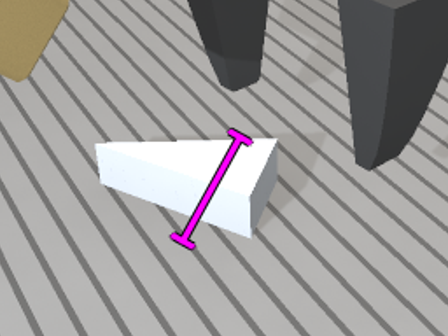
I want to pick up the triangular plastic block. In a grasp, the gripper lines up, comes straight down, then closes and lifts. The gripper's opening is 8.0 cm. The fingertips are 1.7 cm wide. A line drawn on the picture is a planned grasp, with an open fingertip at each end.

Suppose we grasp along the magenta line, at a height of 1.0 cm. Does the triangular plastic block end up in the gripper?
Yes
